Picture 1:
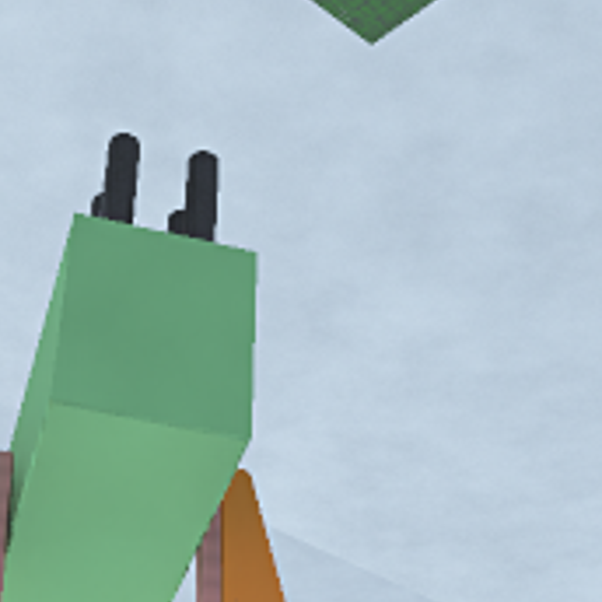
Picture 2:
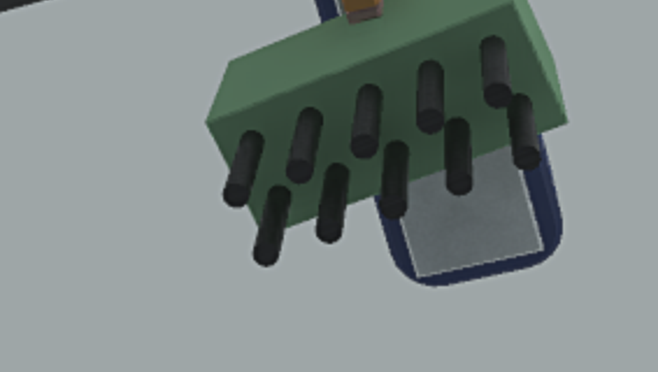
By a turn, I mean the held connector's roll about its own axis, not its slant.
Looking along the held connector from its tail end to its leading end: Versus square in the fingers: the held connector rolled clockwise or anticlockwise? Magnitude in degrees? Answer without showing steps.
8° clockwise
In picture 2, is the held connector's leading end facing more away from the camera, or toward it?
toward
